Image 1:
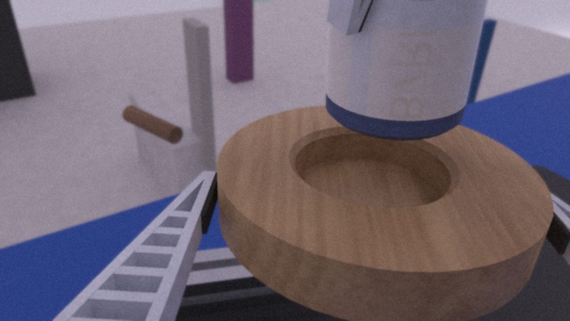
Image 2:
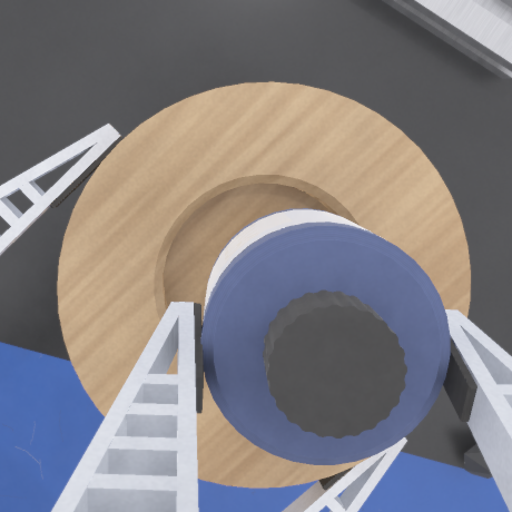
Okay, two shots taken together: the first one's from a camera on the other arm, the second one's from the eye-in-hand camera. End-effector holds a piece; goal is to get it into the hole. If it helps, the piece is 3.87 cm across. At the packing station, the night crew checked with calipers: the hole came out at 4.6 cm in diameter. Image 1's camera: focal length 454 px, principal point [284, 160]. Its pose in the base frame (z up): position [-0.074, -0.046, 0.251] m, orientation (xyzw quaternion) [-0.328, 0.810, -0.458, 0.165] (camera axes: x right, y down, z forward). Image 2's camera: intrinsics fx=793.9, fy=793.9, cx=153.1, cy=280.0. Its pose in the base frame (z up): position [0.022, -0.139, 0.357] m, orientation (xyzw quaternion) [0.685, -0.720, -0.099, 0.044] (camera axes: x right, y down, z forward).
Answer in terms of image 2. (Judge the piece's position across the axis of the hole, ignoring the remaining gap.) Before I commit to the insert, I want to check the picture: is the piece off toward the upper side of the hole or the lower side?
It's off toward the lower side in the picture.

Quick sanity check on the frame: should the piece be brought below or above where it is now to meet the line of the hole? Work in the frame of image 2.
Above

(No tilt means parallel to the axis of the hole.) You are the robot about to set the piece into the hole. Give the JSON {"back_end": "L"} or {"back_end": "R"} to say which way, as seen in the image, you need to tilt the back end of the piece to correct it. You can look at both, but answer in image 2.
{"back_end": "R"}

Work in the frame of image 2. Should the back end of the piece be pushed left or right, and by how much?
Right, 3°

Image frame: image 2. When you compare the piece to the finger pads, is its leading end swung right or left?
Right
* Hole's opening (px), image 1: [372, 160]
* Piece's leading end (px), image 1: [391, 112]
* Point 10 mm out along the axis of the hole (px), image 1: [376, 129]
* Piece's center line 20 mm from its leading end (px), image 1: [400, 44]
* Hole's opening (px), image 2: [264, 285]
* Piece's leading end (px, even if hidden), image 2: [298, 300]
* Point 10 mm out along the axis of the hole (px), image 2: [269, 293]
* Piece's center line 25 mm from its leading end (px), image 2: [312, 325]
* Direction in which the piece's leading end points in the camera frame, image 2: [0.09, -0.16, 0.98]
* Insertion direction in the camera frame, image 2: [0.02, -0.16, 0.99]
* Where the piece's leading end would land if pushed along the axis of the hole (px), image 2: [289, 288]
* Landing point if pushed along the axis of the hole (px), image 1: [385, 155]

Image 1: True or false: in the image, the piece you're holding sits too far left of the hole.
False

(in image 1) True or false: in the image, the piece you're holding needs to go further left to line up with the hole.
True
